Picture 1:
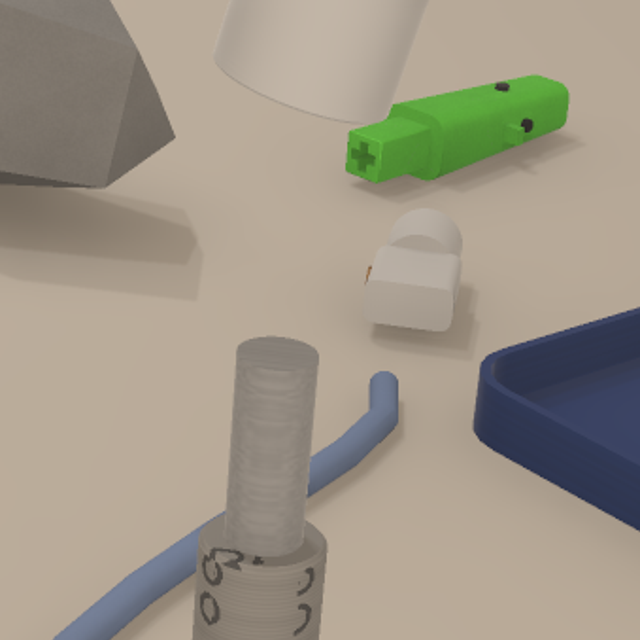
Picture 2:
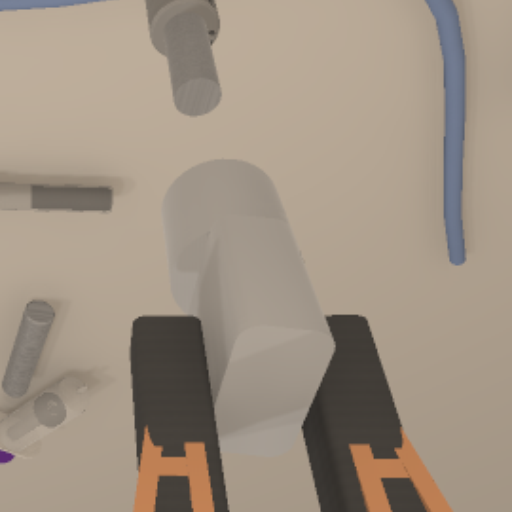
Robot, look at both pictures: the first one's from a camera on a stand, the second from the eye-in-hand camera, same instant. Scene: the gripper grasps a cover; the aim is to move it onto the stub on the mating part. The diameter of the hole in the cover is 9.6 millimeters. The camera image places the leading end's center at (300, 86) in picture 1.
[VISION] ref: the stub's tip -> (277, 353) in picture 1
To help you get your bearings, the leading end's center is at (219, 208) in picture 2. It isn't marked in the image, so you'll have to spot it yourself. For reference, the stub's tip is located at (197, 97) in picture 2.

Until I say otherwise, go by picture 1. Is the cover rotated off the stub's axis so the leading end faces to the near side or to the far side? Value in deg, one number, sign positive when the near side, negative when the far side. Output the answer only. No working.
3
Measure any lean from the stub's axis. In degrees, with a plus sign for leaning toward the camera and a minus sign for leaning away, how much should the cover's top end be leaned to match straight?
+3°
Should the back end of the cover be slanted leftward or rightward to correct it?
It should be slanted leftward.
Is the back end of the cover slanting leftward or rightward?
It slants rightward.
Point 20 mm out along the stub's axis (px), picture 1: (291, 177)
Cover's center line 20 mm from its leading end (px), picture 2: (237, 282)
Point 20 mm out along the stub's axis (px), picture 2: (211, 168)
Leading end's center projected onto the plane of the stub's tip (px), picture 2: (197, 97)
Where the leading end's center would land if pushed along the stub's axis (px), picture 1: (279, 353)
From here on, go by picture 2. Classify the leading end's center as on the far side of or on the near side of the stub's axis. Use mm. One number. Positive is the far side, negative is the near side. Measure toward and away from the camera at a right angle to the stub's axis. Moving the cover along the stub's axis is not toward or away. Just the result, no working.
-0.1
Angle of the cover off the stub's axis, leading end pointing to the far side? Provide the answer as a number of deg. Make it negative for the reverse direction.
14
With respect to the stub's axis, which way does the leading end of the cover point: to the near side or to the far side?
Far side
